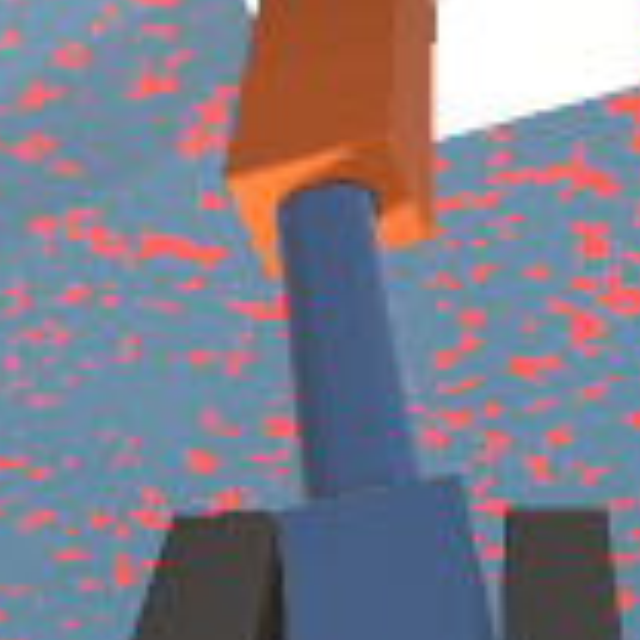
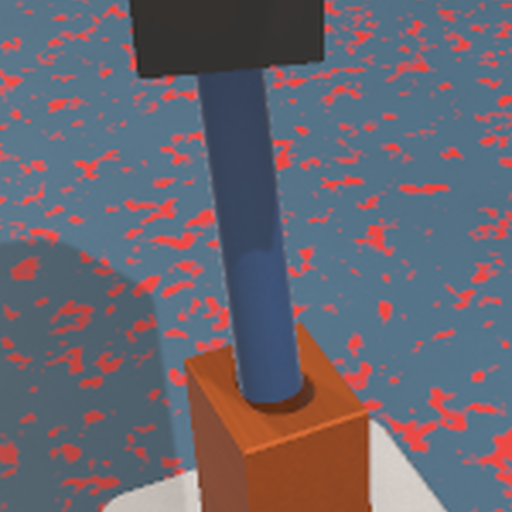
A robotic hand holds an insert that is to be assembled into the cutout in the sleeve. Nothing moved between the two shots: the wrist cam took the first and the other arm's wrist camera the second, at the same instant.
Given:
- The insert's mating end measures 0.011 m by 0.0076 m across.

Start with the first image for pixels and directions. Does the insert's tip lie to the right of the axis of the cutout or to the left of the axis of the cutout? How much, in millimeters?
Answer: 0 mm

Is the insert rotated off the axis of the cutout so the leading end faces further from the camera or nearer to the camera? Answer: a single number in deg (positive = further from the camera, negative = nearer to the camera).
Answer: 3

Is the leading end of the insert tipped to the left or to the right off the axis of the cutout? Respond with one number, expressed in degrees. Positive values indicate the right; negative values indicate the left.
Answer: -9

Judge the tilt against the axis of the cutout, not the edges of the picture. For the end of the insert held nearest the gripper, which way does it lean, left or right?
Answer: right

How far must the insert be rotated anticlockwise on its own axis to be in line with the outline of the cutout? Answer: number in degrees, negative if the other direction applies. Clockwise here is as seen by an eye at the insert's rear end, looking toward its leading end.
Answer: 16

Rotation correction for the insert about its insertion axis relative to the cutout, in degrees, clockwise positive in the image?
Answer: -16
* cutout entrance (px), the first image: [328, 211]
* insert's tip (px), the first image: [323, 214]
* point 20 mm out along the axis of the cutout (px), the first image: [313, 348]
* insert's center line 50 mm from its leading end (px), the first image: [379, 602]
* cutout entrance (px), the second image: [274, 383]
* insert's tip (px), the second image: [269, 379]
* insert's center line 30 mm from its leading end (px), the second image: [239, 151]
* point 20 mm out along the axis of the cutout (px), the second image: [264, 250]
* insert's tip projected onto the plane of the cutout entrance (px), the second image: [269, 385]
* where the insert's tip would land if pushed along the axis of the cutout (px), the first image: [324, 207]

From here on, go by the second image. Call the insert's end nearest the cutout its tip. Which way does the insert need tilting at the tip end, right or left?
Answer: Left

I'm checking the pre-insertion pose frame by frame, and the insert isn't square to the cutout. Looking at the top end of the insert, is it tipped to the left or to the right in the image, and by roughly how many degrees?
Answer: To the left, about 3°
